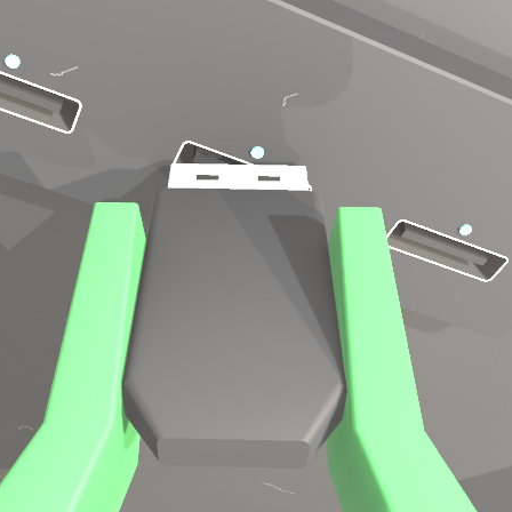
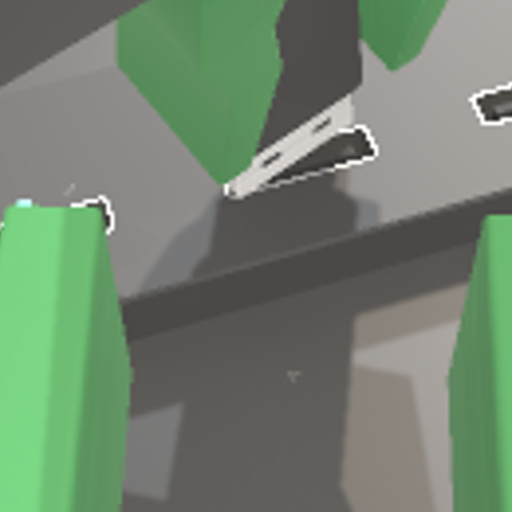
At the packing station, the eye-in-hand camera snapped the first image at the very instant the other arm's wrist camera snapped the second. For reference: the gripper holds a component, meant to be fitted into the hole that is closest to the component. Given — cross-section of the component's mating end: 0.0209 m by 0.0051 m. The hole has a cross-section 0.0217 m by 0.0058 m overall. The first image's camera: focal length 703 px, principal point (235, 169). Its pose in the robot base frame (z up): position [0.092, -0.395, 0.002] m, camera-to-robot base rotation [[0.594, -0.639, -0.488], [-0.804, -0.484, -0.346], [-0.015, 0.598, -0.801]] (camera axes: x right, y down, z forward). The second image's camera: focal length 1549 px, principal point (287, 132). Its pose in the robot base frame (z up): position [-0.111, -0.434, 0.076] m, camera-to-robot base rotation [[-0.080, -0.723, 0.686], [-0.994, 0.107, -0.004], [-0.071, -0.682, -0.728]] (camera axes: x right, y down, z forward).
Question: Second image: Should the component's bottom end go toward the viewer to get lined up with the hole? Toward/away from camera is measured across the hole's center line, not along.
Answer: yes
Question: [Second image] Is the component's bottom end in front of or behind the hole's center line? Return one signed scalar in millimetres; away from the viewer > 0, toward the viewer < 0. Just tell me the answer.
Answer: 1
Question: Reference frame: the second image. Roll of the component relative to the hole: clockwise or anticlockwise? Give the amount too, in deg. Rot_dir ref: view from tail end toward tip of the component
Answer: anticlockwise, 23 degrees
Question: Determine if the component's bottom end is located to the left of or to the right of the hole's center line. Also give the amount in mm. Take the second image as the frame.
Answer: left, 1 mm
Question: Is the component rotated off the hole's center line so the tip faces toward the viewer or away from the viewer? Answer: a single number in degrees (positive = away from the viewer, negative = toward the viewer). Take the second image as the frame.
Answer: 0
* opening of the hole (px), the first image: (242, 178)
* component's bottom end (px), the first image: (238, 176)
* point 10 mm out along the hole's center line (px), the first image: (241, 219)
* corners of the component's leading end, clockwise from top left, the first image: (170, 162), (306, 164), (304, 190), (172, 187)
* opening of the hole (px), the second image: (297, 161)
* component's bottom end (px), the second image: (286, 151)
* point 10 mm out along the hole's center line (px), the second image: (292, 113)
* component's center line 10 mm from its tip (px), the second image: (281, 102)
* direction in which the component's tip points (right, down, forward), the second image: [0.07, 0.68, 0.73]
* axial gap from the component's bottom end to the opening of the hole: 2 mm
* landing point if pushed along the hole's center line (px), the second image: (287, 158)
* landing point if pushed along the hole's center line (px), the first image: (238, 170)
